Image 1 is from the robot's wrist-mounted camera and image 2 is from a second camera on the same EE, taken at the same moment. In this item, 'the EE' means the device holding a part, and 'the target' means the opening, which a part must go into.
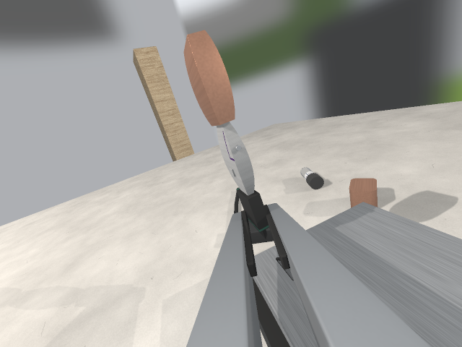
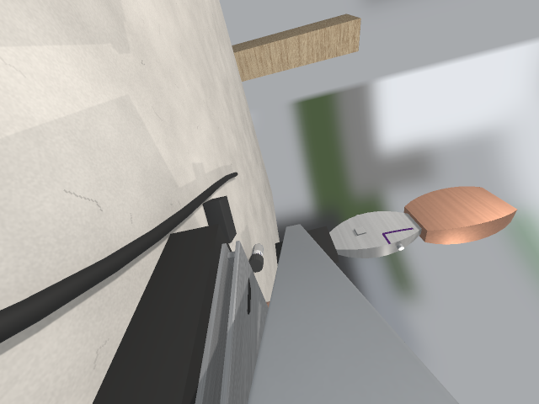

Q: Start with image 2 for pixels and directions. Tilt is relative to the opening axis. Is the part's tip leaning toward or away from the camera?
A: It's leaning away from the camera.

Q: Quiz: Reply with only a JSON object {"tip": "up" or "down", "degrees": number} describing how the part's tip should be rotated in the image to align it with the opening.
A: {"tip": "up", "degrees": 2}

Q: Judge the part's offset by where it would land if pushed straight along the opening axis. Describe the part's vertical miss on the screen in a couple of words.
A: Too far up

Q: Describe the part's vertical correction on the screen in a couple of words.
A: Move it down

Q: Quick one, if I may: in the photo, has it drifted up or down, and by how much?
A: Up, 13.4 mm

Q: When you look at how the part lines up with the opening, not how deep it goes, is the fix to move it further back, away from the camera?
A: No
